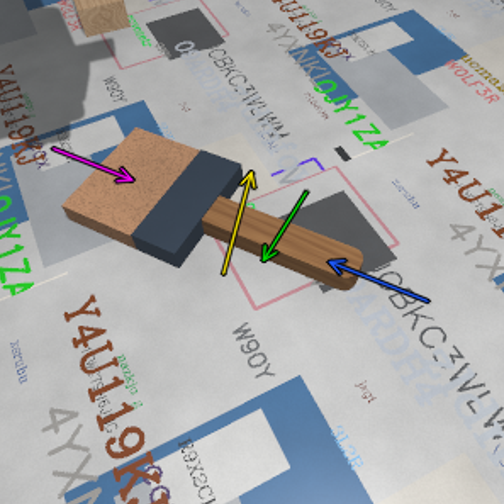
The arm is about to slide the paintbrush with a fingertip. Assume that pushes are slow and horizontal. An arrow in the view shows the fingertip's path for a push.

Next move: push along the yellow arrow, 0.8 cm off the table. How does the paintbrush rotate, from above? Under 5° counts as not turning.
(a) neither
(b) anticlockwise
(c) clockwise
b
